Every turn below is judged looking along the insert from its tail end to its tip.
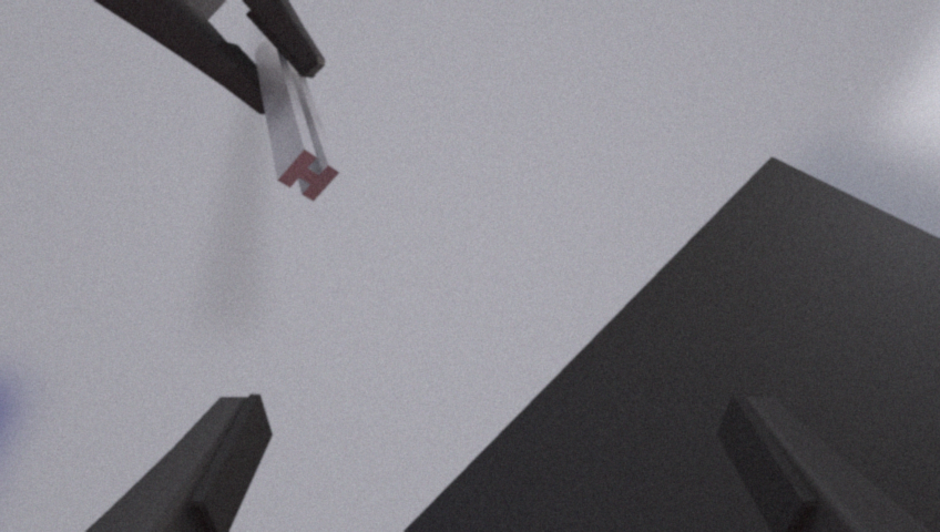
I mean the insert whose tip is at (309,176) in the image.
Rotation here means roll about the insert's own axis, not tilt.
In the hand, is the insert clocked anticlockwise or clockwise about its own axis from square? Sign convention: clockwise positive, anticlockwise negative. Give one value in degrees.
5
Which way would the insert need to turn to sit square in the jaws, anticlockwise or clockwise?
Anticlockwise
